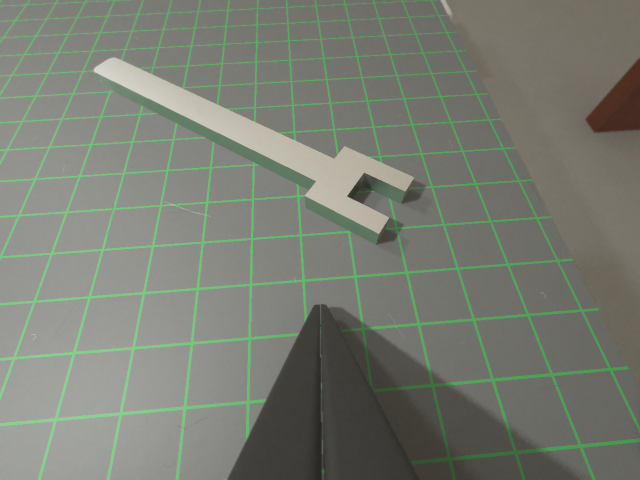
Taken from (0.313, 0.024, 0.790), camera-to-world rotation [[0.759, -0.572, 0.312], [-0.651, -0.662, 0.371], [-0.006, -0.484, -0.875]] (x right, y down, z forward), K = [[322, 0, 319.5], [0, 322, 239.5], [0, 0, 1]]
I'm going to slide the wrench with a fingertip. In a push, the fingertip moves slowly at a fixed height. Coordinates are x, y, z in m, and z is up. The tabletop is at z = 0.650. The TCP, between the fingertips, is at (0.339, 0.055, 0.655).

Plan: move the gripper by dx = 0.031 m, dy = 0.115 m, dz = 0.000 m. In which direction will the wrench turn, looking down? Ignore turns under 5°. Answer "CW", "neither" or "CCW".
neither
